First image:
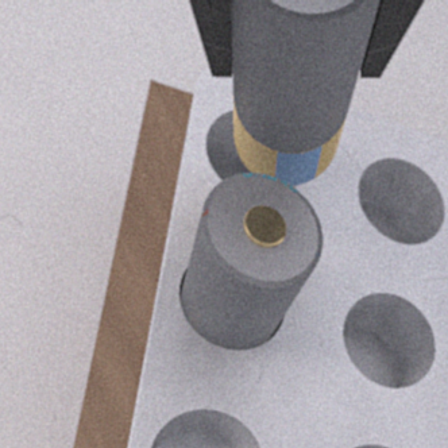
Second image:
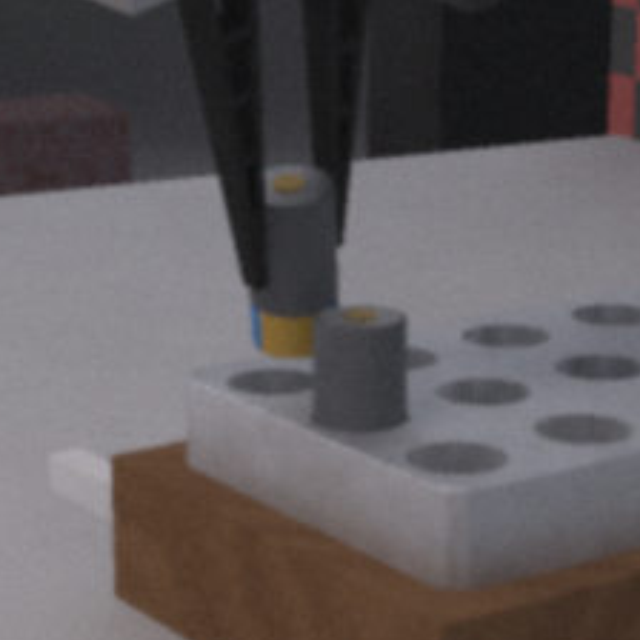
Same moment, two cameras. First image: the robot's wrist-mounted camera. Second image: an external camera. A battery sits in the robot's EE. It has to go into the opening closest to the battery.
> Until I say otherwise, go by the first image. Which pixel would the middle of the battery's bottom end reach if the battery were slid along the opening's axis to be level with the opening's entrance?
(270, 175)
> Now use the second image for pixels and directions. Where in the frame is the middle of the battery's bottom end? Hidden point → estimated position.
(296, 335)
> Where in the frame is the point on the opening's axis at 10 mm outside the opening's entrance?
(272, 349)
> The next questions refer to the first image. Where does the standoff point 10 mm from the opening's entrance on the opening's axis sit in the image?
(266, 124)
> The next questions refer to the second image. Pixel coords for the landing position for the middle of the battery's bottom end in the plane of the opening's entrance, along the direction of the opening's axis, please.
(296, 383)
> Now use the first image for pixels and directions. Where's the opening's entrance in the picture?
(256, 153)
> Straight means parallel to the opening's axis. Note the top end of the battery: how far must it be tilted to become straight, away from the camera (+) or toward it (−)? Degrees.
15°
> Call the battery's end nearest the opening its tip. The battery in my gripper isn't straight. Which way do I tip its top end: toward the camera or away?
Away from the camera.
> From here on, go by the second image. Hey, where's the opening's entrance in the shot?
(273, 381)
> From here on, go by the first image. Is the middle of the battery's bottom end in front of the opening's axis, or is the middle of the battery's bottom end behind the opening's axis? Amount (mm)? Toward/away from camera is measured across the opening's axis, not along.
In front, 4 mm
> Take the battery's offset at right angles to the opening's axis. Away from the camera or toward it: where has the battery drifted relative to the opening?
Toward it
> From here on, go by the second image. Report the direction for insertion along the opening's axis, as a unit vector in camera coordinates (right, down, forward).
[0.03, 0.95, 0.31]
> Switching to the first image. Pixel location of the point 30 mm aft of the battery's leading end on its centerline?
(298, 38)
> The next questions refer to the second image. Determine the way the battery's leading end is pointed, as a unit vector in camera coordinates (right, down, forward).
[0.09, 0.82, 0.57]
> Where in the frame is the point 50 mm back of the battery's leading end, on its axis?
(288, 185)
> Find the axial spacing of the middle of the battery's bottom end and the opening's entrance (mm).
14 mm
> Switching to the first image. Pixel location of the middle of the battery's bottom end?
(286, 134)
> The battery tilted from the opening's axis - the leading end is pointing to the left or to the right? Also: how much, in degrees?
Right, 9°
